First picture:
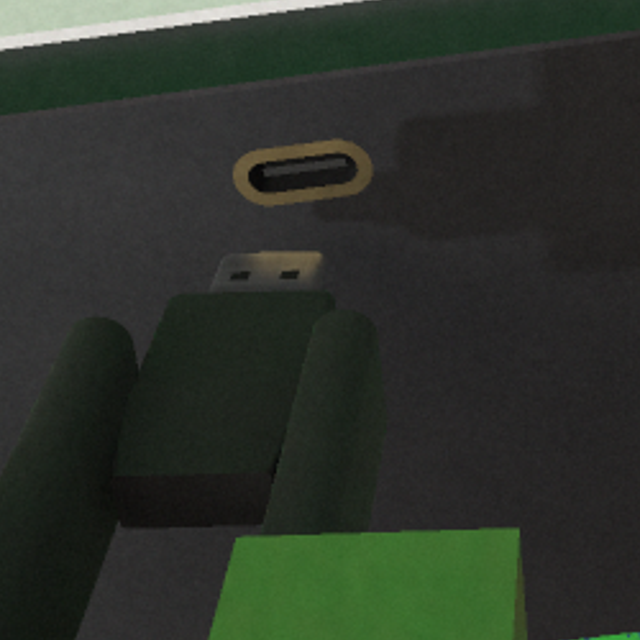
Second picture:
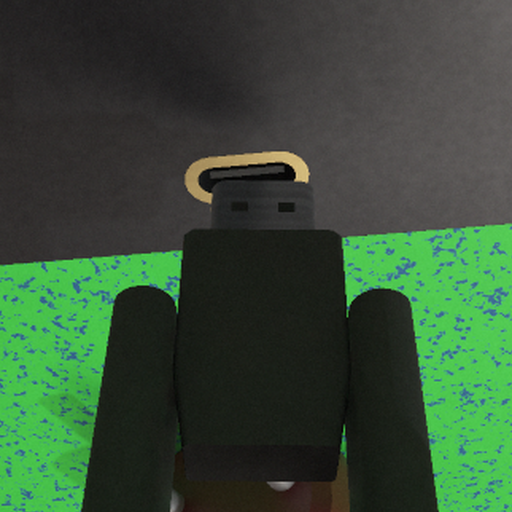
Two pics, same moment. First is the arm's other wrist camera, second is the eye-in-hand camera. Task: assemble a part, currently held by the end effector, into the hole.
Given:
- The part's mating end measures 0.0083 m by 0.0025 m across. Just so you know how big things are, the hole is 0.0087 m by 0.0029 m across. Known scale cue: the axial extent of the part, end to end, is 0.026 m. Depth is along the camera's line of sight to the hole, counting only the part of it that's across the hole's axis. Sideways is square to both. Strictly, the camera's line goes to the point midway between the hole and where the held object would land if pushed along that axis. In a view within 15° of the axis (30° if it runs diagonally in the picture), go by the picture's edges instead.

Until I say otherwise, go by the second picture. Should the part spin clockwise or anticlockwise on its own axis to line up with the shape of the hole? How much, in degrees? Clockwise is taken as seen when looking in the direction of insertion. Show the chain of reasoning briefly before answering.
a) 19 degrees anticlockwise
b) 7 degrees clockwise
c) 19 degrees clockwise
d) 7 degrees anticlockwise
Across its tip, its midline runs from [212, 189] to [313, 190]
Matched to the hole, that would run from [213, 194] to [313, 186]
So it's rolled about 7° clockwise
Answer: d

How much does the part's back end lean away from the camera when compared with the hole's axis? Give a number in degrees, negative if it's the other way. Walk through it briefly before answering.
If it were straight, the part would be seen about 40° from end-on
It's seen about 42° from end-on
Its back end leans 42 - 40 = 2° further from the camera, so its tip points nearer to the camera
Answer: 2

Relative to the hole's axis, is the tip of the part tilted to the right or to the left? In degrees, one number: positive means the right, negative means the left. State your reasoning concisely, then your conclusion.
Tip at [263, 190]
20 mm back along its center line: [261, 389]
If it were straight, that would be at [260, 382]
The difference has a component of 1.2 px to the right
At about 14.83 px/mm, that's 1.2 / 14.83 = 0.1 mm
Its back end leans asin(0.1 / 20) = 0° that way
Answer: 0

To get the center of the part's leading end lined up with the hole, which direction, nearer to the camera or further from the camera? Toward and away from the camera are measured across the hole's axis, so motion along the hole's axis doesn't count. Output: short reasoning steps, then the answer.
The second picture: tip at [263, 190], hole at [246, 177]
The first picture: tip at [275, 264], hole at [303, 172]
Let g be the gap along the axis, d the offset away from the second picture's camera, and s the offset to the right in the second picture
s ≈ 1.4 mm
In the second picture it looks 1.0 mm out along the axis: 0.63 g + 0.78 d - 0.01 s = 1.0
In the first picture it looks 7.2 mm out along the axis: 0.57 g - 0.78 d + 0.28 s = 7.2
Solving: g = 6.5 mm, d = -4.0 mm
Answer: Further

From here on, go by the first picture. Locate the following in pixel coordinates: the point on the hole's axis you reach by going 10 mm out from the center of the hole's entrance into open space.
[280, 247]

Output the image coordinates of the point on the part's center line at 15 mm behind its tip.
[233, 389]

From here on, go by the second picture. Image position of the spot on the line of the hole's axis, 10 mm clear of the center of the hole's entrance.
[244, 255]

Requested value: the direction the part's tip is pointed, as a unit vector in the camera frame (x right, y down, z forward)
[0.00, -0.74, 0.67]

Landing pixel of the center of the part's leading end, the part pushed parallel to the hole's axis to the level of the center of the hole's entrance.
[263, 141]

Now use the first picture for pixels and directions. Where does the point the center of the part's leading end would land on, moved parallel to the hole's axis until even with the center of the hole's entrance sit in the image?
[290, 215]
